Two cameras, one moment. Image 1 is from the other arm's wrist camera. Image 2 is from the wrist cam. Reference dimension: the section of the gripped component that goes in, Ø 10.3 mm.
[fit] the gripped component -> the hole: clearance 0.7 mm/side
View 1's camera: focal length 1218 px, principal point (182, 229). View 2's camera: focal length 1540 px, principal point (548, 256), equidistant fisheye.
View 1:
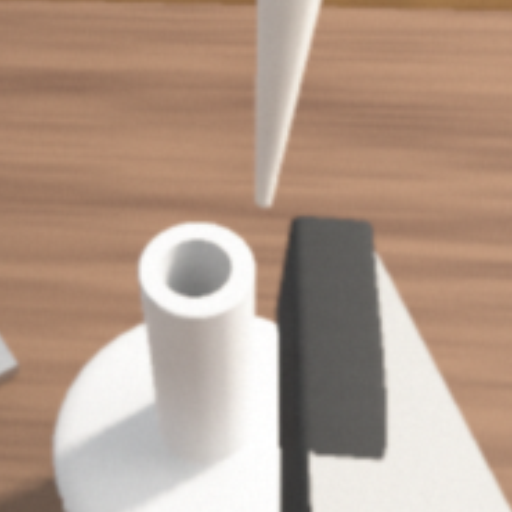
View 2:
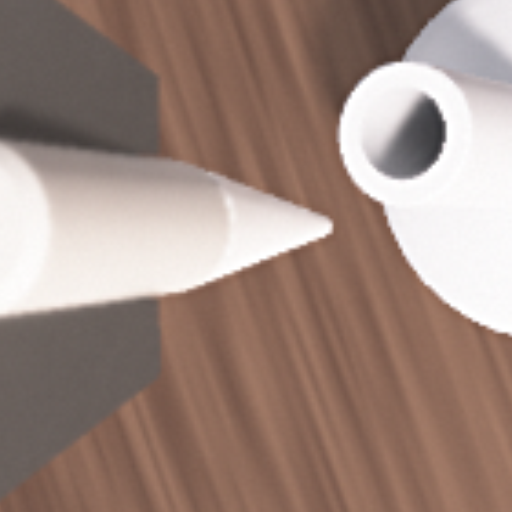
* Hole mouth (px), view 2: (402, 133)
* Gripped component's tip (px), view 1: (263, 202)
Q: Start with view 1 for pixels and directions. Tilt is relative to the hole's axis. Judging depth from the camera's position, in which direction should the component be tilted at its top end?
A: Toward the camera's position
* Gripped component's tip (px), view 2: (322, 225)
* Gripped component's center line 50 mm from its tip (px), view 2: (167, 226)
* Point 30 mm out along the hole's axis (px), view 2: (289, 118)
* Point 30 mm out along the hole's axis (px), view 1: (187, 140)
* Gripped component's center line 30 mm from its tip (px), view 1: (286, 16)
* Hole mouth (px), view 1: (195, 267)
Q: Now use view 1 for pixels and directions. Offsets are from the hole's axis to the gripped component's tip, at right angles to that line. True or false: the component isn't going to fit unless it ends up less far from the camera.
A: False
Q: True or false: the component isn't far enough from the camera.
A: True
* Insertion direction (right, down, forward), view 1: [0.05, 0.61, 0.79]
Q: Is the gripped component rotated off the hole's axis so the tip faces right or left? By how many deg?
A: Left, 5 degrees
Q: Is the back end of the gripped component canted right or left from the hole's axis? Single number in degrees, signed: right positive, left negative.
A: 5
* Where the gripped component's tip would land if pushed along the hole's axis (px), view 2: (403, 224)
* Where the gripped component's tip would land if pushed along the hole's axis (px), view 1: (262, 292)
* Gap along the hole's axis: 22 mm
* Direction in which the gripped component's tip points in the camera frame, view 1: [-0.05, 0.75, 0.66]
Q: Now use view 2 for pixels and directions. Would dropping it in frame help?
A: No
